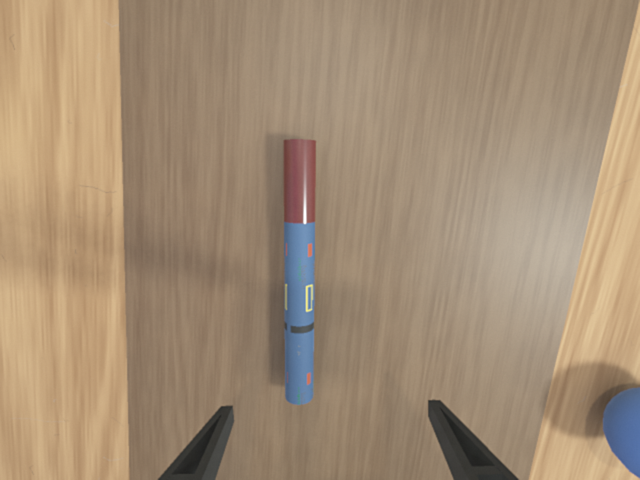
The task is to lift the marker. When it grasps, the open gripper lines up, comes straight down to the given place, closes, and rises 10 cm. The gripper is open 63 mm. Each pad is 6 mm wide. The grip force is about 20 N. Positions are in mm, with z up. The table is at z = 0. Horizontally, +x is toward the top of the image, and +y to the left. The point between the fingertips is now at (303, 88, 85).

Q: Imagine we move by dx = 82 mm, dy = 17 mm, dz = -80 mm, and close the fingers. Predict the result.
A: It's held firmly, and lifts cleanly.
